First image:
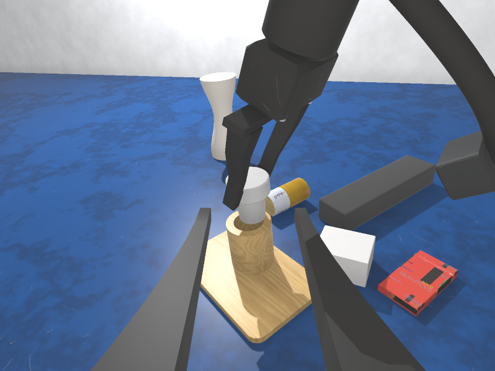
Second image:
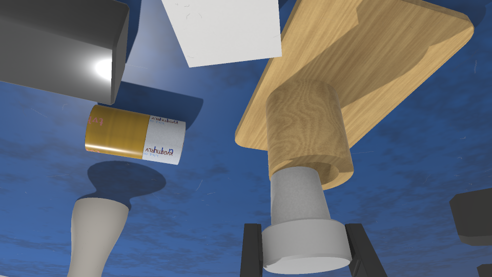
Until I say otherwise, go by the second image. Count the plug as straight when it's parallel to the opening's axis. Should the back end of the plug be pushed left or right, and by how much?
Left, 2°
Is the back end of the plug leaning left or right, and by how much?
Right, 2°
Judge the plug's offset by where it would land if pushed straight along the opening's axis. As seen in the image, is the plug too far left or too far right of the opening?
Too far left
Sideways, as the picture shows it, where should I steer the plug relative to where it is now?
Further right
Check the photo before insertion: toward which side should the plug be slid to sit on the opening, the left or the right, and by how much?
The right, 7.5 mm
